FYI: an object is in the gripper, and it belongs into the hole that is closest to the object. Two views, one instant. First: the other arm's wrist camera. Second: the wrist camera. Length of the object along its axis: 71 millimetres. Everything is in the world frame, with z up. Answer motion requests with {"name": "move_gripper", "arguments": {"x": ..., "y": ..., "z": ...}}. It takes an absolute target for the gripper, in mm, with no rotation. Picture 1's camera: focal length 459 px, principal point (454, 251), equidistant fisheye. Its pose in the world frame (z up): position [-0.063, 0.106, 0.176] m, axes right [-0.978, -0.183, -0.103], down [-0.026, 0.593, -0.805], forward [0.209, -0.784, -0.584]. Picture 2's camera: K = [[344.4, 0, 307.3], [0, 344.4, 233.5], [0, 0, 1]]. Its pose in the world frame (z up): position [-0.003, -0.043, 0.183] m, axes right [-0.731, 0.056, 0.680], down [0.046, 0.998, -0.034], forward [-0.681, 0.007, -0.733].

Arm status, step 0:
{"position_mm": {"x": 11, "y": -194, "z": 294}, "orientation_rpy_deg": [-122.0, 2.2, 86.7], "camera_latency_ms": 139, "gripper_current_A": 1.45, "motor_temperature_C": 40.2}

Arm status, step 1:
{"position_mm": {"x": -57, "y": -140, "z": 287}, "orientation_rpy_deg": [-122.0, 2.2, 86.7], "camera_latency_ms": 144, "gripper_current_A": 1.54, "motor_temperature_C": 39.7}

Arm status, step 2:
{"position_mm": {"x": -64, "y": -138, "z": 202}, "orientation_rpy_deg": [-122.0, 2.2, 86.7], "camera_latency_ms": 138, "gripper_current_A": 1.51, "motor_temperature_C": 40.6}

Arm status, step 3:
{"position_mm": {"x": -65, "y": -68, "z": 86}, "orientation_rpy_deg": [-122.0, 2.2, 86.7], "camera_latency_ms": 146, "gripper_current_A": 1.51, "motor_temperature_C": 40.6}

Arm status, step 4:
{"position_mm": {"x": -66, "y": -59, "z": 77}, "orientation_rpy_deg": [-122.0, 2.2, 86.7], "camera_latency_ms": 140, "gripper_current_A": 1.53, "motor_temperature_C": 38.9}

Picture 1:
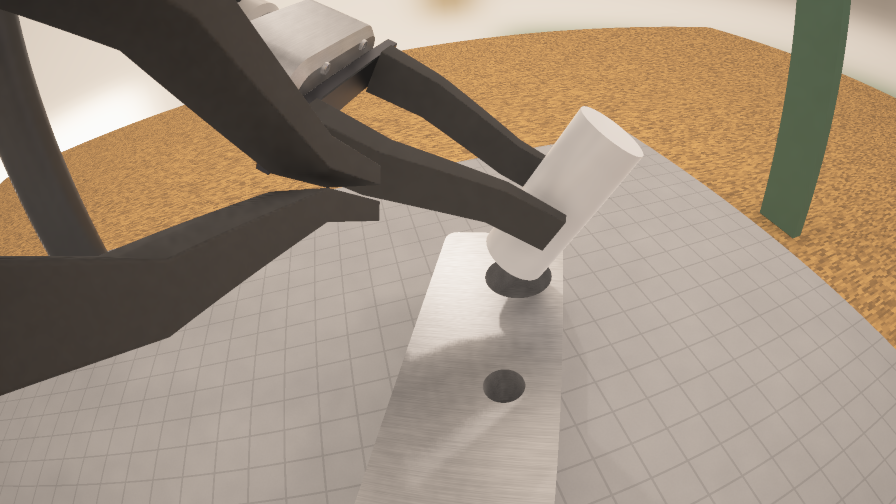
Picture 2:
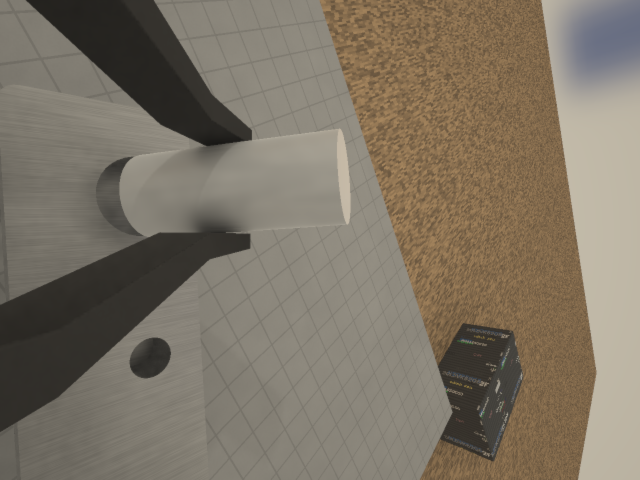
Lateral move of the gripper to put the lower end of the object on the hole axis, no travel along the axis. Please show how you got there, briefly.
Now at {"x": -66, "y": -59, "z": 77}
Move by {"x": -1, "y": -2, "z": 0}
x: -66 - 1 = -67
y: -59 - 2 = -61
z: 77 + 0 = 77
=> {"name": "move_gripper", "arguments": {"x": -67, "y": -61, "z": 77}}

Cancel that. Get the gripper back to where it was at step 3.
{"name": "move_gripper", "arguments": {"x": -65, "y": -68, "z": 86}}

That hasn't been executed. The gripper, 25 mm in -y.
{"name": "move_gripper", "arguments": {"x": -66, "y": -84, "z": 77}}
